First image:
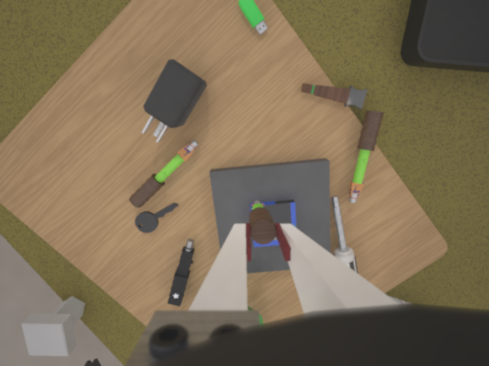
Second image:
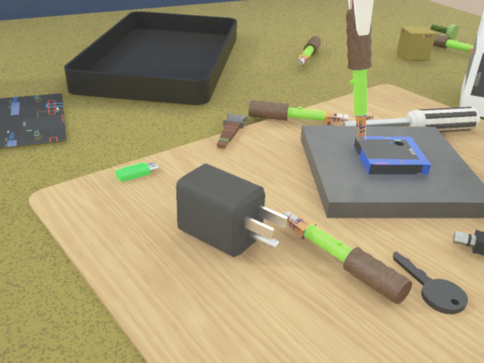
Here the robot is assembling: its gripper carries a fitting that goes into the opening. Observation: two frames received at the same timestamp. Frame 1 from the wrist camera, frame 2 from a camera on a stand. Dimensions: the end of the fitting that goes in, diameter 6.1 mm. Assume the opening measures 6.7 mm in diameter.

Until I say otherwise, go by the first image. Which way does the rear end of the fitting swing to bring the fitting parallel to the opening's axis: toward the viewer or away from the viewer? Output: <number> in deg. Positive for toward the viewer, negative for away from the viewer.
-10

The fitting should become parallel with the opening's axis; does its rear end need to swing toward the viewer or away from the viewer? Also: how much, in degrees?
10 deg away

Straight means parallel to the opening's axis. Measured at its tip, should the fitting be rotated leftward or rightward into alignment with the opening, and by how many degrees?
Rightward, 2°

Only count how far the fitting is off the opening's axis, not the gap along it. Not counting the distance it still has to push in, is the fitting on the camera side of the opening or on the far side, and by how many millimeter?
On the camera side, 38 mm.

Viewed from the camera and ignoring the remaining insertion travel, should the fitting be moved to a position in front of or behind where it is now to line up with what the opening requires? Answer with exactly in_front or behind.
behind
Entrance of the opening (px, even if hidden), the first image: [285, 232]
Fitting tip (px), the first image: [257, 204]
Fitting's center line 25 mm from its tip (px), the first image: [258, 210]
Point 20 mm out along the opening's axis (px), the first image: [288, 243]
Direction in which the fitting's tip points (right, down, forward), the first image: [0.01, -0.10, 1.00]
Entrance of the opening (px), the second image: [399, 143]
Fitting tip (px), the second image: [361, 139]
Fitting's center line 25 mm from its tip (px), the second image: [360, 102]
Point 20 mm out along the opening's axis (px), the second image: [405, 117]
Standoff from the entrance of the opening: 15 mm
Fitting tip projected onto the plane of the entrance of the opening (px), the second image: [357, 159]
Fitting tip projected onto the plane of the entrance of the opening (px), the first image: [256, 198]

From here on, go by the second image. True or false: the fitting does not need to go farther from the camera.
False
